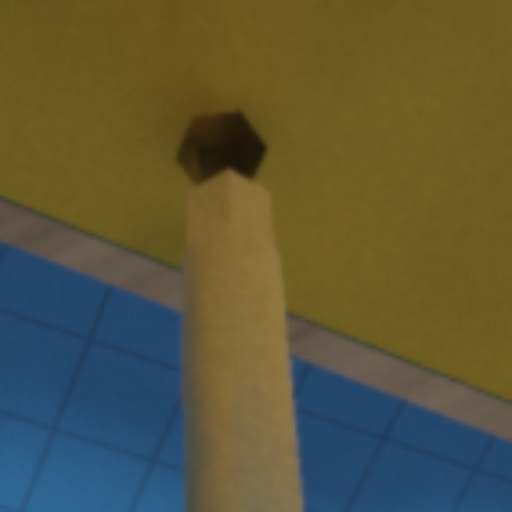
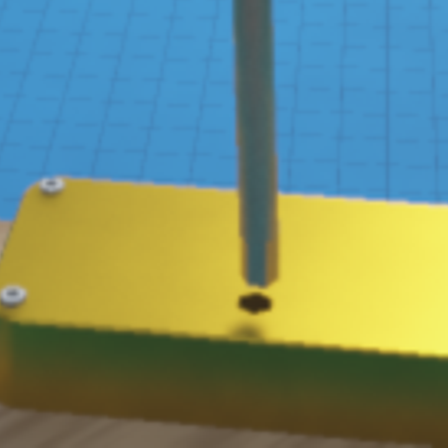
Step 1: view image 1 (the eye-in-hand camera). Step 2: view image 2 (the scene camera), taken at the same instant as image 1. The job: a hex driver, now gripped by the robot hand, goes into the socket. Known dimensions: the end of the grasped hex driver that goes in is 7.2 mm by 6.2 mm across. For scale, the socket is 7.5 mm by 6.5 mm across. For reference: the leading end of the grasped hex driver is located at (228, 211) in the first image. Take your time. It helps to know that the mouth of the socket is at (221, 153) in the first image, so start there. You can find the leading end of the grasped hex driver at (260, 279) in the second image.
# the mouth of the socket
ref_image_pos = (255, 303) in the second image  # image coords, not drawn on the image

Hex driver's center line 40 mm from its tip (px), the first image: (242, 489)
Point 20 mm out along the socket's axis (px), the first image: (236, 271)
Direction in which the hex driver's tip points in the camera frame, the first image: [-0.04, -0.63, 0.77]
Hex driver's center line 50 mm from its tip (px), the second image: (253, 33)
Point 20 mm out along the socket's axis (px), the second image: (257, 208)
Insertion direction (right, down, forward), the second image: [-0.01, 0.95, 0.32]
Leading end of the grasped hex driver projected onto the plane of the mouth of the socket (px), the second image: (259, 309)
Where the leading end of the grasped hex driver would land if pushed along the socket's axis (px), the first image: (224, 176)
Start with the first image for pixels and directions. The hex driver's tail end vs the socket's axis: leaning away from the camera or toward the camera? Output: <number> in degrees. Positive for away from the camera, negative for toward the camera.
-1
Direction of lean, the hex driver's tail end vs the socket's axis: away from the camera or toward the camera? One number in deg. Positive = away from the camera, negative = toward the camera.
-1
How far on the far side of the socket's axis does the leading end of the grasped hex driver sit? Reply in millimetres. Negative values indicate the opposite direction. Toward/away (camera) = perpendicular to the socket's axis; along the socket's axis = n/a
2
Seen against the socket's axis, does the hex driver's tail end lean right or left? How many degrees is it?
Left, 2°
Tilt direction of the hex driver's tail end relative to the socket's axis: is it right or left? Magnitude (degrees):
Left, 2°
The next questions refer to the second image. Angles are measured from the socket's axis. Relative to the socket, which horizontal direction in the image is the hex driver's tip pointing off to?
Right
